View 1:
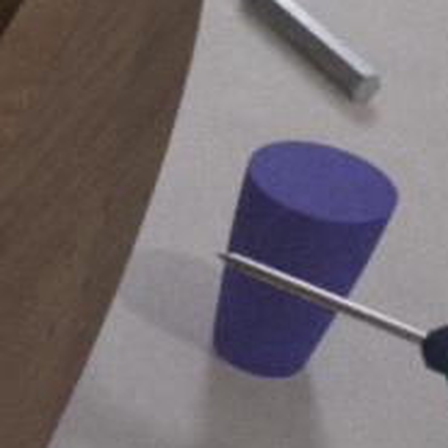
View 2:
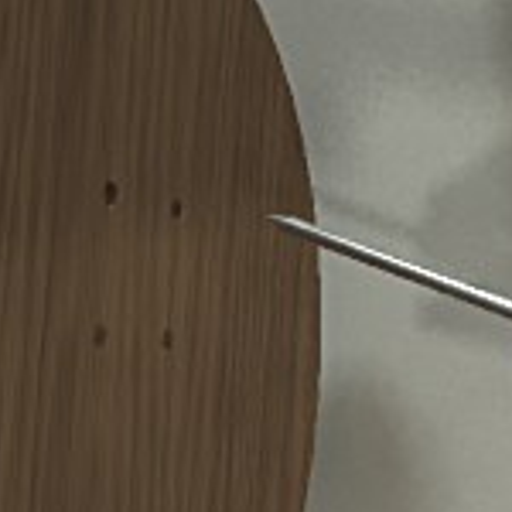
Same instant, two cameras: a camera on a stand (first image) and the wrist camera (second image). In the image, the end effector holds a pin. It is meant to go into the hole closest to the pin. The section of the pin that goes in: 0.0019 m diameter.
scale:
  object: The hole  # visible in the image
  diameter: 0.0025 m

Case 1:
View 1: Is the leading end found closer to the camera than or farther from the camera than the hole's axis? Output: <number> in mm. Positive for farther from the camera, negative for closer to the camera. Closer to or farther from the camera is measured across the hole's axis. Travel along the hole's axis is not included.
-1
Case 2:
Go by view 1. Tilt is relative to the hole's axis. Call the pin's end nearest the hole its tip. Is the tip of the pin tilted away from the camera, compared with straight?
Yes
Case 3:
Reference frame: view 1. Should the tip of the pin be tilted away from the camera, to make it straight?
No
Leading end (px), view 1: x=216, y=253
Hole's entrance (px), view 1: x=107, y=204
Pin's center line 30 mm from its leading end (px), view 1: x=401, y=331
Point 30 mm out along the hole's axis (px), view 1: x=295, y=273
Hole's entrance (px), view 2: x=111, y=192
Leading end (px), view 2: x=266, y=216
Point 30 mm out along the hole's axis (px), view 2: x=369, y=204
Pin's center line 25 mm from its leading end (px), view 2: x=466, y=292
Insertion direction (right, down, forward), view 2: [-0.97, -0.06, 0.25]
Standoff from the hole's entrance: 18 mm
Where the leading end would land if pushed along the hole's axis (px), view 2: x=112, y=209
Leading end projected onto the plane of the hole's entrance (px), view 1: x=103, y=212
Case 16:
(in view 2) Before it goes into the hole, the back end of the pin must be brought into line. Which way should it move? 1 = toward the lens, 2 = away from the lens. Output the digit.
2
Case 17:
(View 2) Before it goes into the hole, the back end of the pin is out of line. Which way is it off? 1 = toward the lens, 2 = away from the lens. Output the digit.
1
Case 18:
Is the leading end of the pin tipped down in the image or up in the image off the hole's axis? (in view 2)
Up
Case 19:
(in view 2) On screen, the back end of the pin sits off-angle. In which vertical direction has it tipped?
Down
